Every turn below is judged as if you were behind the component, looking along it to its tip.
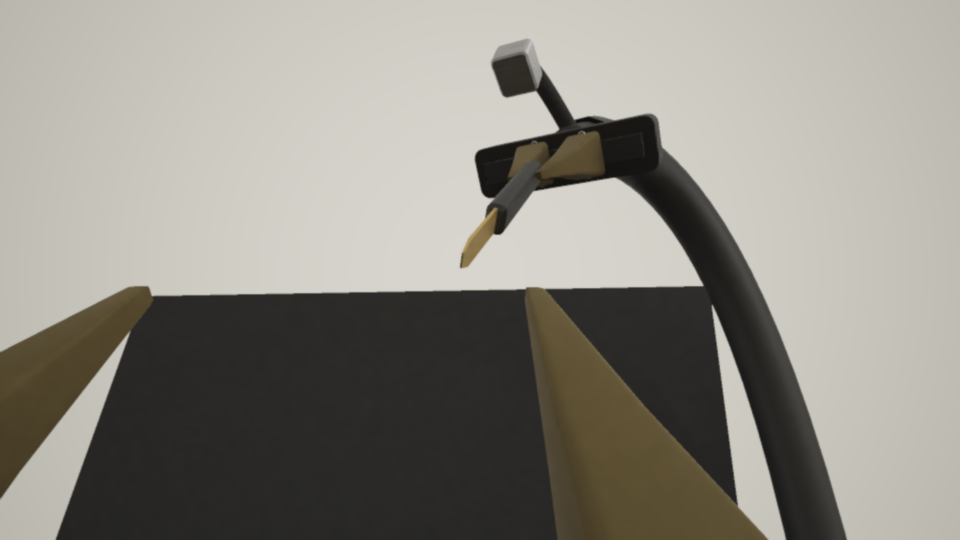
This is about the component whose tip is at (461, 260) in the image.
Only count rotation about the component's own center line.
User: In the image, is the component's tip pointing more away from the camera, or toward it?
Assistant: toward

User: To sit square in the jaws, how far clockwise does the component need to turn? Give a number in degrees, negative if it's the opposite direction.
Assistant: 23.7
